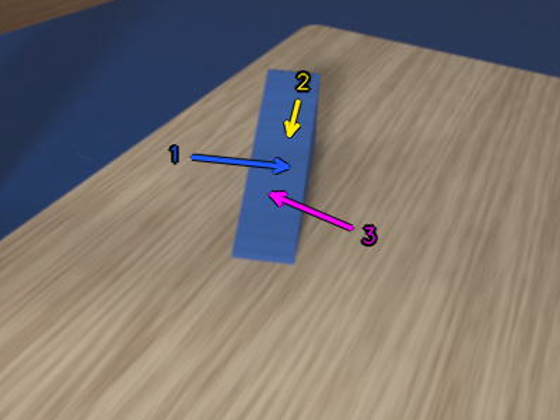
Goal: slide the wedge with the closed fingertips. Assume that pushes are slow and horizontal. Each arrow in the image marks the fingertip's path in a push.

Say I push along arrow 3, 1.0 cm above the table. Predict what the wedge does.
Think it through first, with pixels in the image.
The push goes from (350, 228) to (272, 194).
In the image, it goes mostly left.
The center of mass is at (283, 154). Projected to the push's height, it's at (283, 163).
The push's line passes below the center of mass.
Pushing left, below the center of mass, turns it clockwise.
Answer: It slides, and turns clockwise by about 35° (seen from above).
